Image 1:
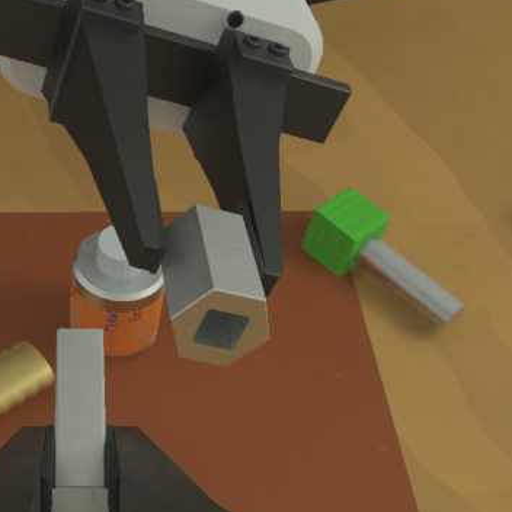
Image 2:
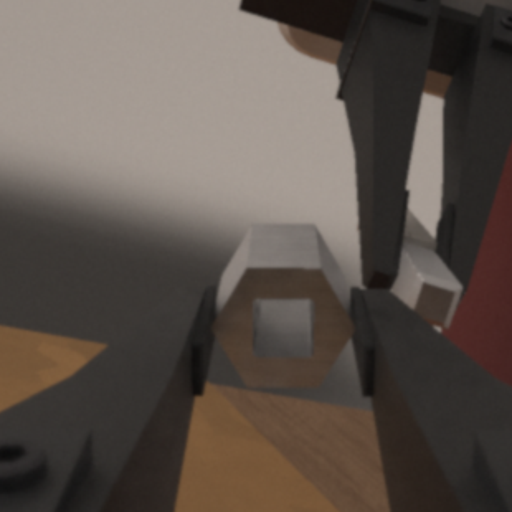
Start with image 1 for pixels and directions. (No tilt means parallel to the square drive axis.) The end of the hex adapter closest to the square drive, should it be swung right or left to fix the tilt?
It should be swung left.
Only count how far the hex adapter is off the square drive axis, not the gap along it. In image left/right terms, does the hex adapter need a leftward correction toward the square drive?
Yes
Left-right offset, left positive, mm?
-29.7 mm
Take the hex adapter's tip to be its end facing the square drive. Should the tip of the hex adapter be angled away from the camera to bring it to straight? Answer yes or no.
yes
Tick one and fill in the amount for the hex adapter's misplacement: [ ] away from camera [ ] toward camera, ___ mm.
Away from camera, 5.9 mm
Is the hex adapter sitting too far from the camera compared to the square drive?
Yes
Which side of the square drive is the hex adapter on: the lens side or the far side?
the far side
